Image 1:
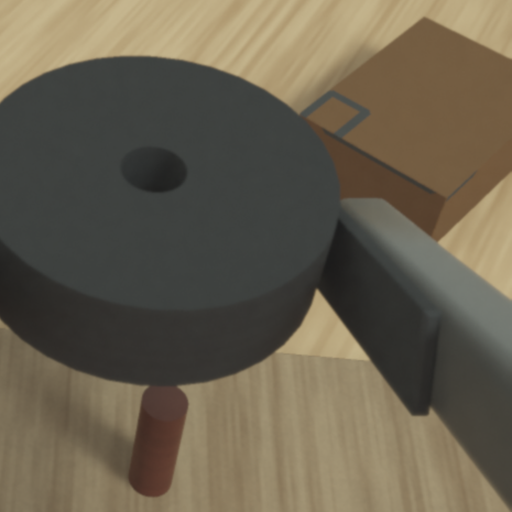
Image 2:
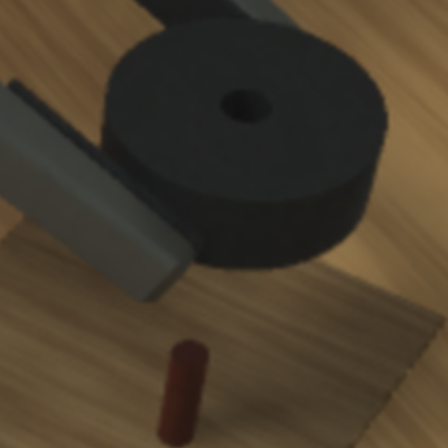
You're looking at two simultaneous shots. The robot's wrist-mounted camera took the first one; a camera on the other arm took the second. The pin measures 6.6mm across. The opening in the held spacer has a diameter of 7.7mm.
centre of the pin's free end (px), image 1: [165, 401]

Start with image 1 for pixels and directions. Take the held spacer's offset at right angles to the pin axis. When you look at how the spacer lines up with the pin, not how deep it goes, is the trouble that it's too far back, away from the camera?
No
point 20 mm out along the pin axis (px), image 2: [206, 261]
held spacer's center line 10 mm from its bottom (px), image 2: [242, 124]
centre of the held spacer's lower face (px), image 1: [141, 247]
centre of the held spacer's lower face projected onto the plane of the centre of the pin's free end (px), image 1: [118, 402]
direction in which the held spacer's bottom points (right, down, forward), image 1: [-0.01, 0.72, 0.69]

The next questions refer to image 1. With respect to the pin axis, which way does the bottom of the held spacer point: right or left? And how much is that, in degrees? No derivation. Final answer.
left, 0.1°
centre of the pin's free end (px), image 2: [190, 353]

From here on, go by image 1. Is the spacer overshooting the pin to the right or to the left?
left

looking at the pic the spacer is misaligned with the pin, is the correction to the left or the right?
to the right
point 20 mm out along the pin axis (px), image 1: [183, 309]
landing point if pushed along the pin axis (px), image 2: [204, 329]
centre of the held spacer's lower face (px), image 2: [233, 177]
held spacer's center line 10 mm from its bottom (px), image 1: [150, 189]
